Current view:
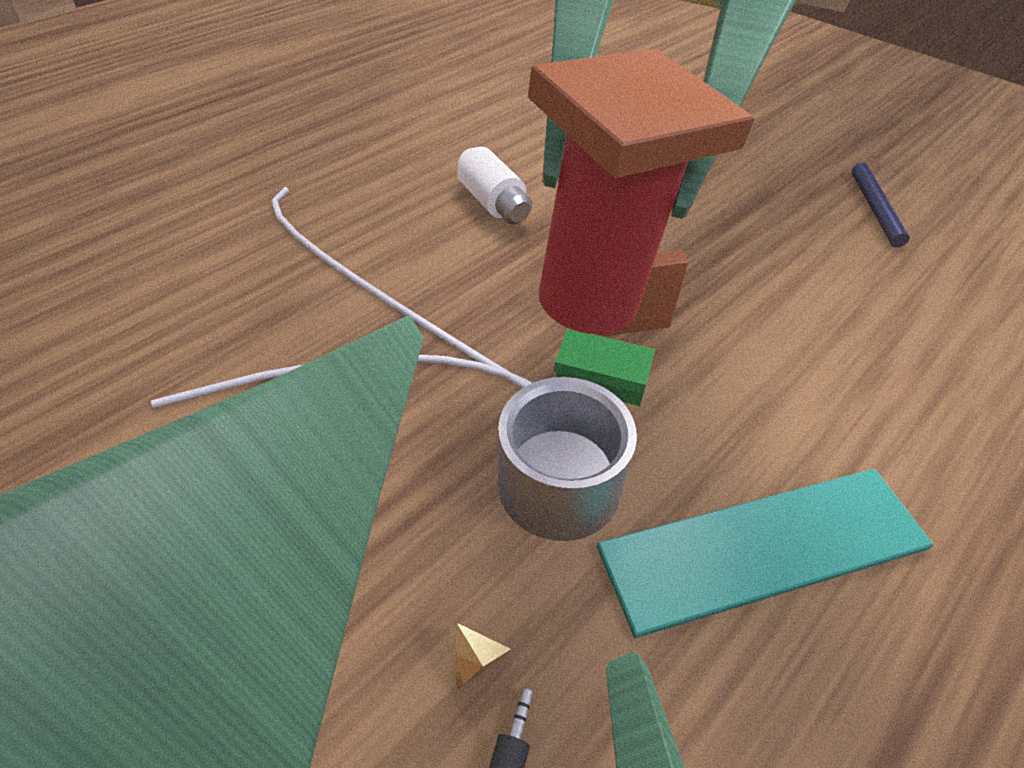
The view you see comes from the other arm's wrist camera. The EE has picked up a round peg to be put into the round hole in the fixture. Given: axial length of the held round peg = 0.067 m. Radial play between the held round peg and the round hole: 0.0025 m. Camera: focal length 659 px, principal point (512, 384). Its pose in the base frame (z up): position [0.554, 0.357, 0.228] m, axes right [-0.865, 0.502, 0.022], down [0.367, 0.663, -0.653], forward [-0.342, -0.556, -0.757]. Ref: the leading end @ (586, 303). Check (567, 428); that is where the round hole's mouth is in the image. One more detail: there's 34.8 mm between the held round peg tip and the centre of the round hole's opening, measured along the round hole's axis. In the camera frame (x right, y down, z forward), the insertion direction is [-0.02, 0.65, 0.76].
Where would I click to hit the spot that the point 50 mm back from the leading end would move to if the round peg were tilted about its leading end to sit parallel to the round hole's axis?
(608, 155)
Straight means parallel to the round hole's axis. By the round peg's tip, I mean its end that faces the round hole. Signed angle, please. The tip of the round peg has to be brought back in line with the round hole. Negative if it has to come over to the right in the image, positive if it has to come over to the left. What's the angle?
-5°
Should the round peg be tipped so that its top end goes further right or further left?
left
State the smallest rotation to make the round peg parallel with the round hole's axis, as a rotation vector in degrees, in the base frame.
[2, 4, 0]
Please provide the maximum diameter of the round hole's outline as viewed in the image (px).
110 px
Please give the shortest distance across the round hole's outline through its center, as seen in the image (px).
87 px
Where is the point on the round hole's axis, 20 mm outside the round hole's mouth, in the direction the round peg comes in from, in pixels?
(573, 389)
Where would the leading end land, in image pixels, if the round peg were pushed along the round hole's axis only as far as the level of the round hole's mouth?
(576, 377)
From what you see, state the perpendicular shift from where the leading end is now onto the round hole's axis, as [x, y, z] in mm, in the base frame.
[14.9, 17.1, 0.0]
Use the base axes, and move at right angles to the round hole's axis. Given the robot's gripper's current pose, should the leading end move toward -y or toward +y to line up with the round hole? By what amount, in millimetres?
+y, 17.1 mm
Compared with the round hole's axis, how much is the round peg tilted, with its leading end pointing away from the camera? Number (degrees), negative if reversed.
-1
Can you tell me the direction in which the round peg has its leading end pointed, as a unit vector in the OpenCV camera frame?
[-0.10, 0.65, 0.75]
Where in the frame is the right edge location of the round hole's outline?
(622, 437)
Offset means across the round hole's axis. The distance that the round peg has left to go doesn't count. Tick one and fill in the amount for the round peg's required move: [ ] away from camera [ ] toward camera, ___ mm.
Toward camera, 22.7 mm
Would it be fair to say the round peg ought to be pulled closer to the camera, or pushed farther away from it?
pulled
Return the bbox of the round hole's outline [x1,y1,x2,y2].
[513, 387, 622, 474]
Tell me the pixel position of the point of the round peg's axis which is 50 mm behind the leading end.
(624, 156)
